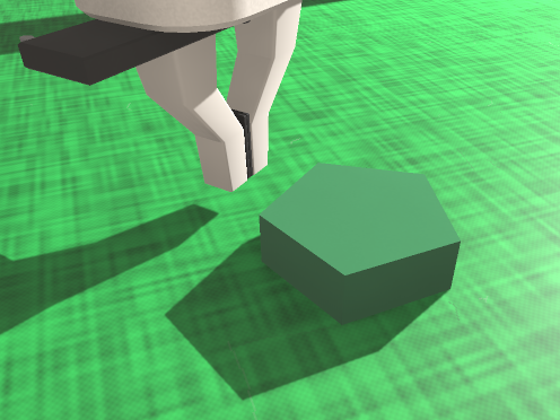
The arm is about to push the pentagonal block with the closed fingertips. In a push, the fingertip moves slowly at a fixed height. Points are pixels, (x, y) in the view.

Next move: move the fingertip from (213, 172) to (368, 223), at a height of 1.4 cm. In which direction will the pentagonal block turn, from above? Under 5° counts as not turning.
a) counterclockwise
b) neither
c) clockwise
b
